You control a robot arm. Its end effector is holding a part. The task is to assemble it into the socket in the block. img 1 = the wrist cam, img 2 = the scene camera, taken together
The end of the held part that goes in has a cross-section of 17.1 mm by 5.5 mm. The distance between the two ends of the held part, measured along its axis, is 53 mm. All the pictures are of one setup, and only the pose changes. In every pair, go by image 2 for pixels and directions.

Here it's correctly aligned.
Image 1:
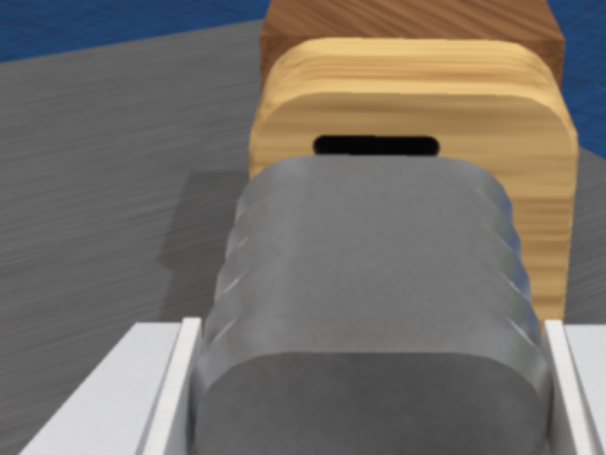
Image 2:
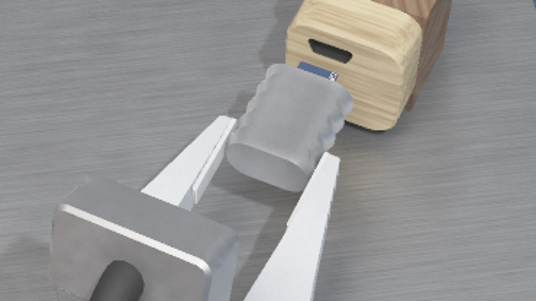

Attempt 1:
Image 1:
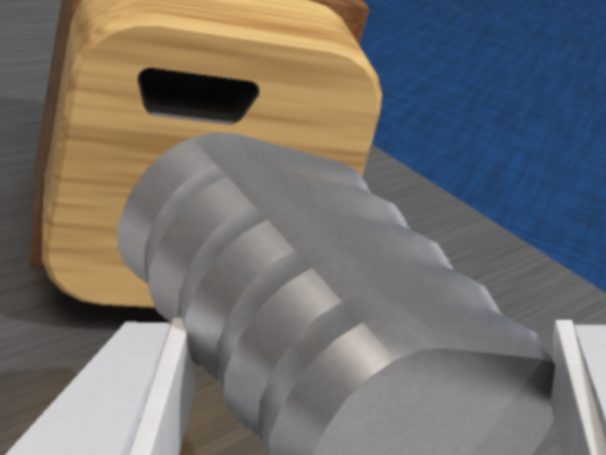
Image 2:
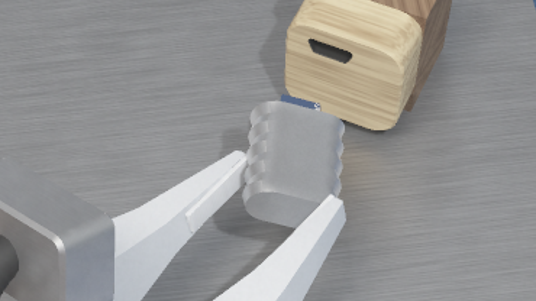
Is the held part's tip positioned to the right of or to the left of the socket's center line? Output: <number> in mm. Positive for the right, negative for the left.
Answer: -1

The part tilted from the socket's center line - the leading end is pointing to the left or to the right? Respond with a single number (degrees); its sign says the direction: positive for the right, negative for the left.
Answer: -19.0

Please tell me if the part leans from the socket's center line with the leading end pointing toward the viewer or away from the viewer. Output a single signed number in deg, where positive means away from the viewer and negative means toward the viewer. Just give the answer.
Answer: +5.5
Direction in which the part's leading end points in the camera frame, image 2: [0.10, -0.85, 0.51]

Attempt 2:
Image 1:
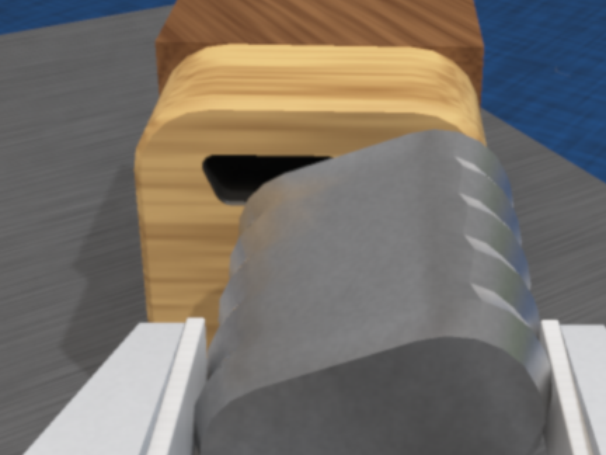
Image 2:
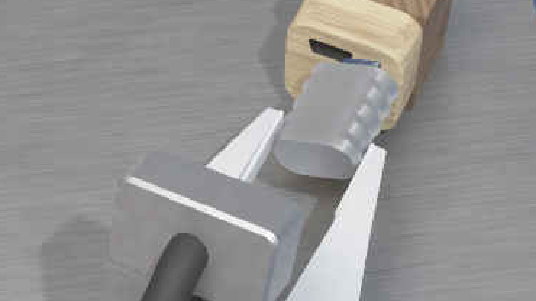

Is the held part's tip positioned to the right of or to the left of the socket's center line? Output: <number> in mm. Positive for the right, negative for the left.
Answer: +15

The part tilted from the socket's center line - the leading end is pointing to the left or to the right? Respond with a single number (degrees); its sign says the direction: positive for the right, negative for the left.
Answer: 0.0

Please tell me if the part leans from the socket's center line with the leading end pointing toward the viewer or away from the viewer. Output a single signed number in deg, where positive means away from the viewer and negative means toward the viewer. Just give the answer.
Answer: 0.0
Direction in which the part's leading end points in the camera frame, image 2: [0.43, -0.78, 0.46]

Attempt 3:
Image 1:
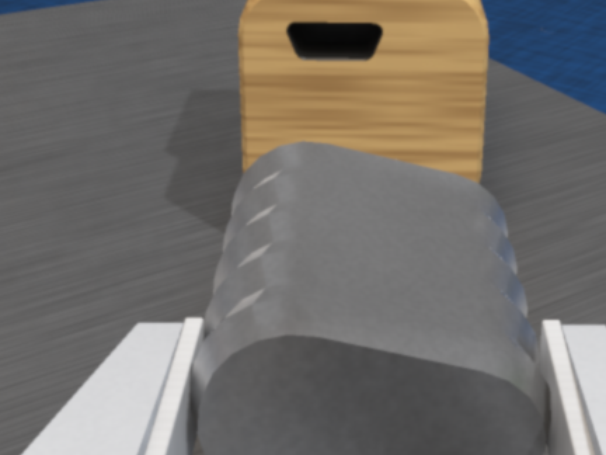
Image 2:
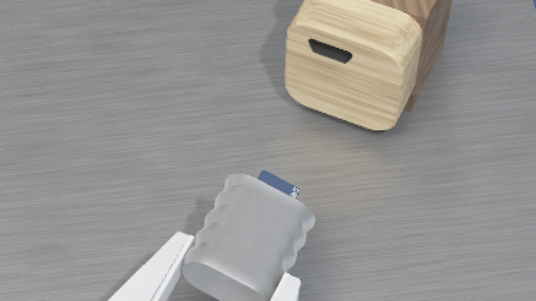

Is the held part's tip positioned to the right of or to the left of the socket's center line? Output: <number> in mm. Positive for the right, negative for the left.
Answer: +7

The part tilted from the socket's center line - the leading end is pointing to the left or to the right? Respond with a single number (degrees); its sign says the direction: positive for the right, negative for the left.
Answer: -0.7

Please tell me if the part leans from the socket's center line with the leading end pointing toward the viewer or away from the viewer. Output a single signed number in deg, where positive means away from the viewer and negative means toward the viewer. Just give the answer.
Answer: +0.4
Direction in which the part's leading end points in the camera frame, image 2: [0.42, -0.78, 0.46]
